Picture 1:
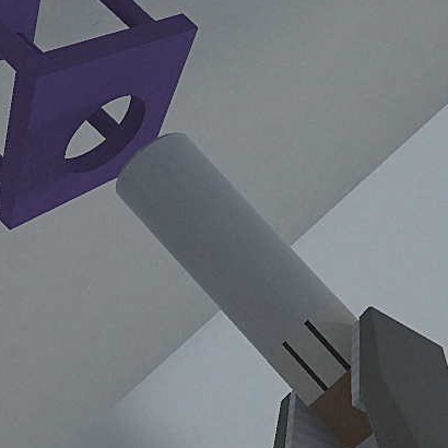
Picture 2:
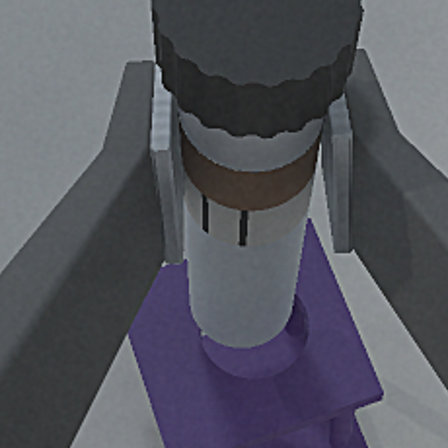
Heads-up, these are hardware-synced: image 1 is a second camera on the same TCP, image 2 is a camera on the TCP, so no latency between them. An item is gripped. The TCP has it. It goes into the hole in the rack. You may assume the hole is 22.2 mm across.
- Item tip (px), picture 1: [150, 162]
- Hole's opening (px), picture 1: [106, 135]
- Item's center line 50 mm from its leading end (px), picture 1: [304, 330]
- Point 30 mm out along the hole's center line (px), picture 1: [202, 226]
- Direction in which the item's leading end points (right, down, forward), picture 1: [-0.68, -0.73, 0.10]
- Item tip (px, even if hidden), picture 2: [241, 300]
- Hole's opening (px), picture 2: [254, 326]
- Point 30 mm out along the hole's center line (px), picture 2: [249, 264]
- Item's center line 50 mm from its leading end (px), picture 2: [247, 185]
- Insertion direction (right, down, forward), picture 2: [-0.01, 0.43, 0.90]
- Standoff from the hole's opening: 11.6 mm
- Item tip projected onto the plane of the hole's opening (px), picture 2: [243, 323]
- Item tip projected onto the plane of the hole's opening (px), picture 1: [113, 127]
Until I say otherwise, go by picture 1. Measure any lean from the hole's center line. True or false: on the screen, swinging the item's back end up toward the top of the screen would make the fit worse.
False
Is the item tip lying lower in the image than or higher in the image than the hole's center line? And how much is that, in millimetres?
Higher, 2.3 mm
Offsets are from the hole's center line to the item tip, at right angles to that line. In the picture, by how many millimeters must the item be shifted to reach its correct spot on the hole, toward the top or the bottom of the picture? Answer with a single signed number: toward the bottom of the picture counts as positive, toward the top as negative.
+2.3 mm
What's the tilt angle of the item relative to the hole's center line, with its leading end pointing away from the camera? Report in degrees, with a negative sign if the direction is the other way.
0
